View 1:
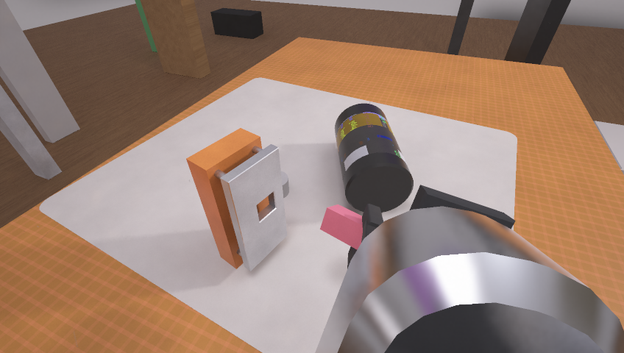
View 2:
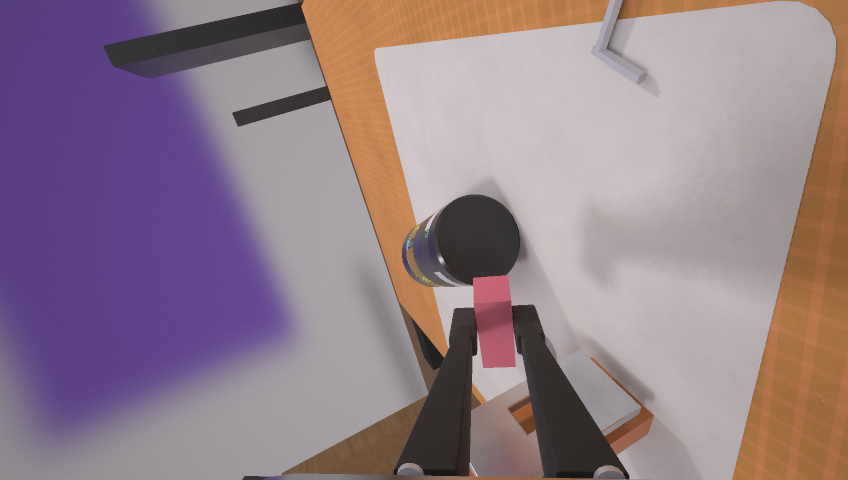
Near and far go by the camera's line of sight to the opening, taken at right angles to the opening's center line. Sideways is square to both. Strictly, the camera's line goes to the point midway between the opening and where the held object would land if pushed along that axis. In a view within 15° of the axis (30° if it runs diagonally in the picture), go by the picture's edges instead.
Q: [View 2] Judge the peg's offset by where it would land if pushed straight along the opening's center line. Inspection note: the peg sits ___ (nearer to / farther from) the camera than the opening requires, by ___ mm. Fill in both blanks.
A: Farther from, 2 mm

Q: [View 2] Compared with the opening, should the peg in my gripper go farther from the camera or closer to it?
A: It should go closer to the camera.

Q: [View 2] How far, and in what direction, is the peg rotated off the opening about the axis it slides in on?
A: 31 degrees clockwise

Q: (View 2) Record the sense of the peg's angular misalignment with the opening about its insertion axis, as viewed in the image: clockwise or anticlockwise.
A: clockwise

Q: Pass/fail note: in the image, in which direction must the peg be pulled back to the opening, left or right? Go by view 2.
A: Right

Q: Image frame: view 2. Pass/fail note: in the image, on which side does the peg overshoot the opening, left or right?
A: Left
